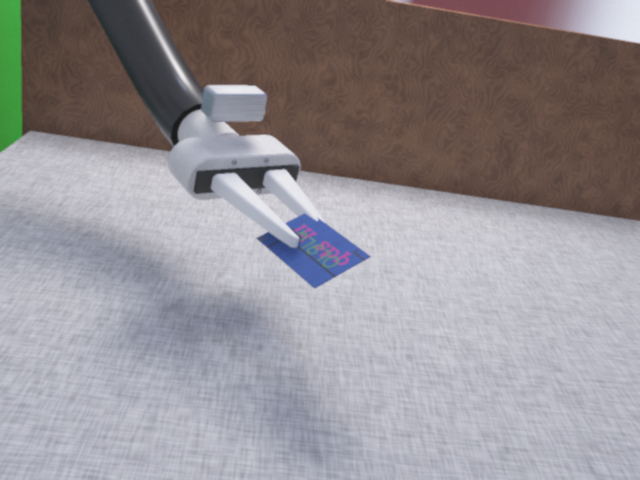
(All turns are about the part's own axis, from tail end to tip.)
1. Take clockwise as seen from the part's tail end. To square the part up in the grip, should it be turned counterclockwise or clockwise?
Counterclockwise
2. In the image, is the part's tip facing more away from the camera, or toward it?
Toward
